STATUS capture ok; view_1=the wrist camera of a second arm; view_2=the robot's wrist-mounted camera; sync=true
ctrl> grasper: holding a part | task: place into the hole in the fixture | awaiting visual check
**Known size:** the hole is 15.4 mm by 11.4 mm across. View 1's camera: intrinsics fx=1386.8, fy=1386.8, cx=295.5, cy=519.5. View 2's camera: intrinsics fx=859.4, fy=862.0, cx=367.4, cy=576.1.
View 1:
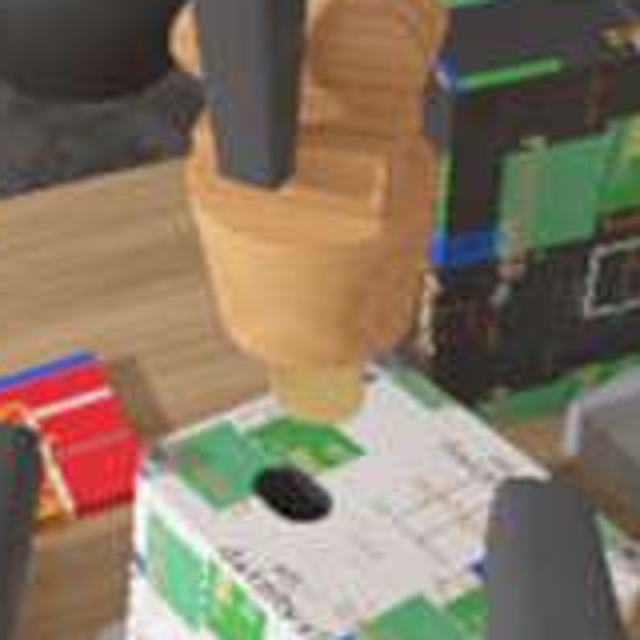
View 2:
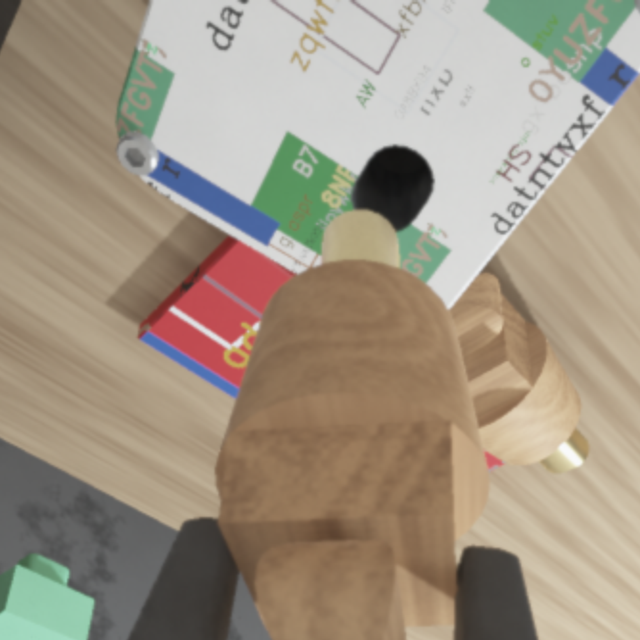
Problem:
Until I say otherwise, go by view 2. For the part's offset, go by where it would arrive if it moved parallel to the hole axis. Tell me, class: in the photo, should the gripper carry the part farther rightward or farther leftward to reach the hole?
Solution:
It should carry it farther rightward.
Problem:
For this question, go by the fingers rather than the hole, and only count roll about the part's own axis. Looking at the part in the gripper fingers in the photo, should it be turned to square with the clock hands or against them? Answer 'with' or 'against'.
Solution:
with
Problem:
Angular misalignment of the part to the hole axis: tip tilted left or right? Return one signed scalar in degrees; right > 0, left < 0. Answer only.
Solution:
-9
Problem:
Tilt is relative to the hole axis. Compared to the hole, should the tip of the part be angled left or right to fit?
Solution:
Right.
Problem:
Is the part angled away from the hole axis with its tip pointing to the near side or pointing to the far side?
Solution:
Near side
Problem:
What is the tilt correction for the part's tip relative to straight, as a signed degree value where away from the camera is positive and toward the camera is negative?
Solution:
+4°
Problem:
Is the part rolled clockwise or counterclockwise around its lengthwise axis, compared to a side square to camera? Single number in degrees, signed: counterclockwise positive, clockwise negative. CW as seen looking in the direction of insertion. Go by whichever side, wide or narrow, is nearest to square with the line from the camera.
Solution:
8
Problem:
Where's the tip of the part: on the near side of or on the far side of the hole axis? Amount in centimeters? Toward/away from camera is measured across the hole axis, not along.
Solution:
Near side, 0.10 cm
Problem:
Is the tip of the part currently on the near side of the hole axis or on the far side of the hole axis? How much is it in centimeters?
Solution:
Near side, 0.10 cm
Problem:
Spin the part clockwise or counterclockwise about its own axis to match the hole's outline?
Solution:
Clockwise
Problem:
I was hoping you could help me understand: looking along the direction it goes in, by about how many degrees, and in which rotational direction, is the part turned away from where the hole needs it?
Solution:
35° counterclockwise
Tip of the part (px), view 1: (319, 400)
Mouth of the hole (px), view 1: (292, 494)
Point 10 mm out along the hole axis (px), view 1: (299, 450)
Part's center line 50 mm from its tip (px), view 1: (312, 137)
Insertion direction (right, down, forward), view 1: [-0.13, 0.72, 0.68]
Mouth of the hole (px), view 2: (392, 190)
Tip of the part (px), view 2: (361, 251)
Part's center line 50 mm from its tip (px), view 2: (351, 529)
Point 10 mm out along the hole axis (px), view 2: (382, 224)
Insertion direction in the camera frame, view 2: [0.16, -0.79, 0.59]
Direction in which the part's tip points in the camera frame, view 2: [0.02, -0.86, 0.50]
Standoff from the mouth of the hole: 2.03 cm
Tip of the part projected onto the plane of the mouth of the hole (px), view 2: (382, 181)
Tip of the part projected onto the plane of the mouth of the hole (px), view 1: (303, 491)
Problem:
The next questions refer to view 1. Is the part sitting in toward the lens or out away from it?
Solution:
out
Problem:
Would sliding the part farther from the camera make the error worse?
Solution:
Yes
